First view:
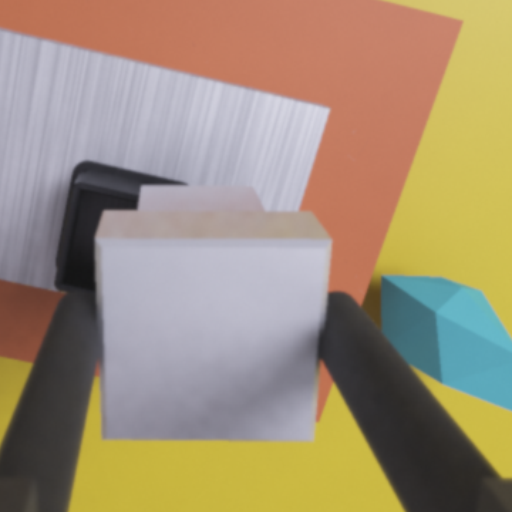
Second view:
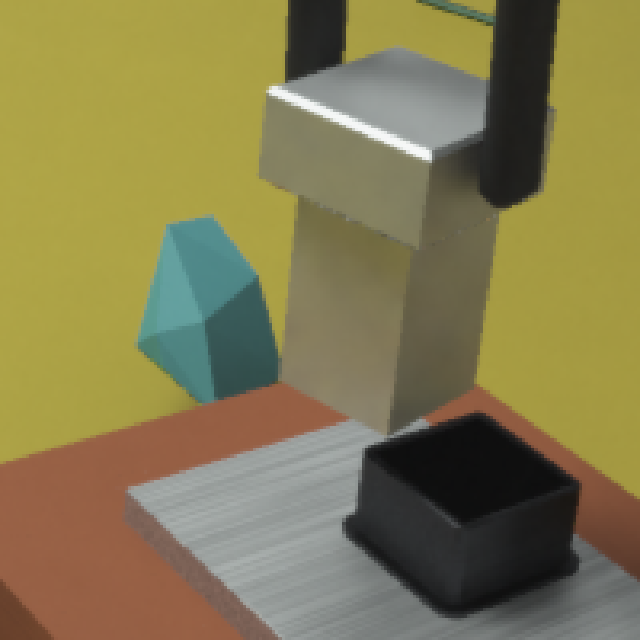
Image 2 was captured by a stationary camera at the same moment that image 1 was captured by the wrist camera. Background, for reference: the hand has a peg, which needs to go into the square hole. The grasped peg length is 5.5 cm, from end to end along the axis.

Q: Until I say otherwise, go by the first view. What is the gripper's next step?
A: Turn the peg 13° clockwise, as seen from its rear end. Shift the peg 17.9 mm left and 7.0 mm away from the camera. Then push it straight in.
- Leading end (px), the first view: [195, 238]
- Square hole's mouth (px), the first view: [119, 249]
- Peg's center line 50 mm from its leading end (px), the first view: [208, 333]
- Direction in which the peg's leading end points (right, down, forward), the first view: [0.01, -0.35, 0.94]
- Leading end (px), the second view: [377, 384]
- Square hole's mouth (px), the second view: [472, 466]
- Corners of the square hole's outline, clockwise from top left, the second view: [373, 449], [480, 415], [571, 482], [463, 521]
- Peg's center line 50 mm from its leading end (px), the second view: [409, 125]
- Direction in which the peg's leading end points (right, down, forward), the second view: [-0.10, 0.92, 0.39]
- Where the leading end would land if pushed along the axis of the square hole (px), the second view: [370, 436]
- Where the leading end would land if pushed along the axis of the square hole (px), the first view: [194, 225]
